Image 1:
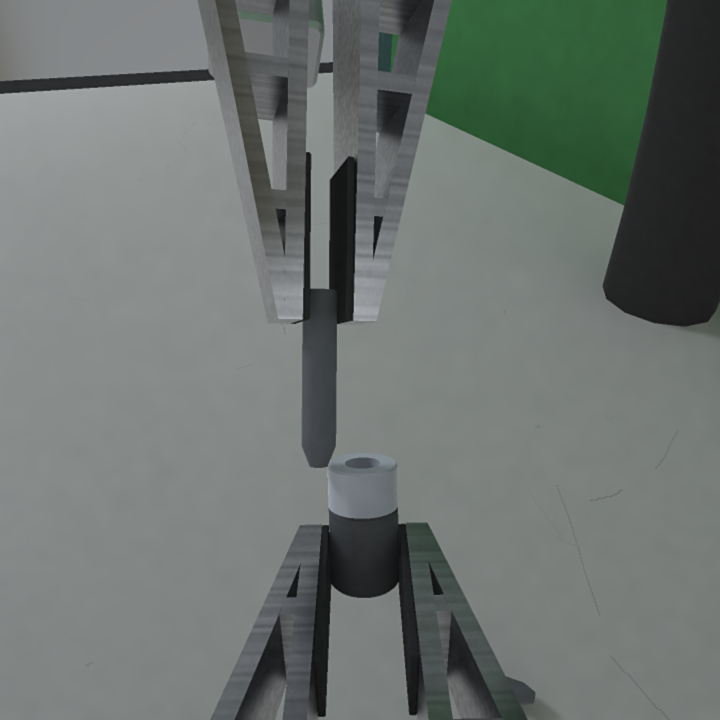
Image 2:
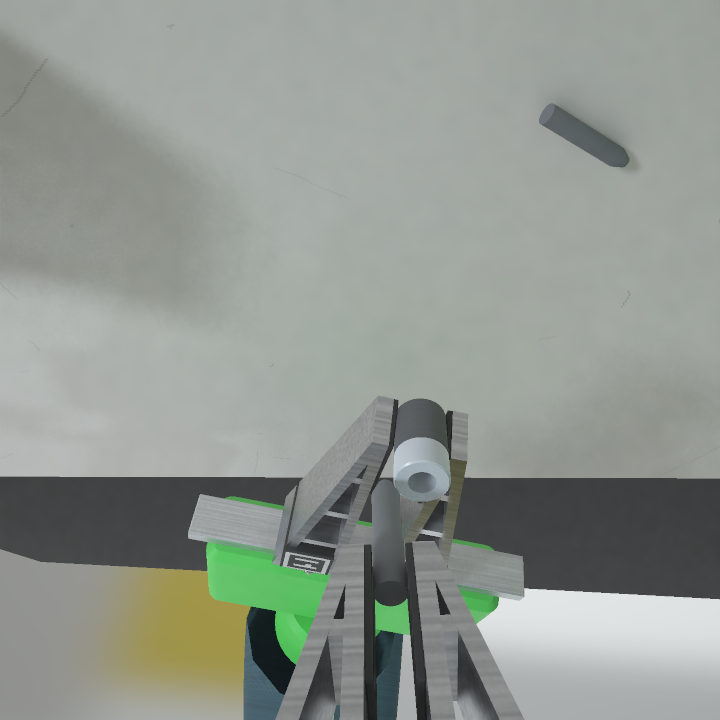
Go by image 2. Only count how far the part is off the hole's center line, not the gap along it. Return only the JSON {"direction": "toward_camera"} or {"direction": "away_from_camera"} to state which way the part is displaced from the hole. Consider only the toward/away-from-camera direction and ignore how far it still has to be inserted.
{"direction": "away_from_camera"}

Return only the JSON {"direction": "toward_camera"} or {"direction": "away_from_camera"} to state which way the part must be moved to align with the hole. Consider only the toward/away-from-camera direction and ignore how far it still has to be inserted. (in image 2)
{"direction": "toward_camera"}

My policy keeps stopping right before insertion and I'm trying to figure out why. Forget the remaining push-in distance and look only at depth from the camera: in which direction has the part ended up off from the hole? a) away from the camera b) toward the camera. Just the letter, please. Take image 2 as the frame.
a

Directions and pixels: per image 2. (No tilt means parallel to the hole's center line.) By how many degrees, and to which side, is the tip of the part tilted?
4° to the left

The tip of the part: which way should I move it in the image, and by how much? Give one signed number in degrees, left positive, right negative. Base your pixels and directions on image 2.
-4°

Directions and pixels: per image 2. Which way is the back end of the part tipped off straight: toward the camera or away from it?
The back end is tipped toward the camera.

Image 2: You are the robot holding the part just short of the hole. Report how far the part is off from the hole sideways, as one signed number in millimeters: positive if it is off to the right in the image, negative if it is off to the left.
-9 mm

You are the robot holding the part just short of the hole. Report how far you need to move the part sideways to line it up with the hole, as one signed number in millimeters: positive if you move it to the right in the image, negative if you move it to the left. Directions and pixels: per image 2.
+9 mm

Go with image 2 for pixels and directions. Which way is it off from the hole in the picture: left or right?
Left
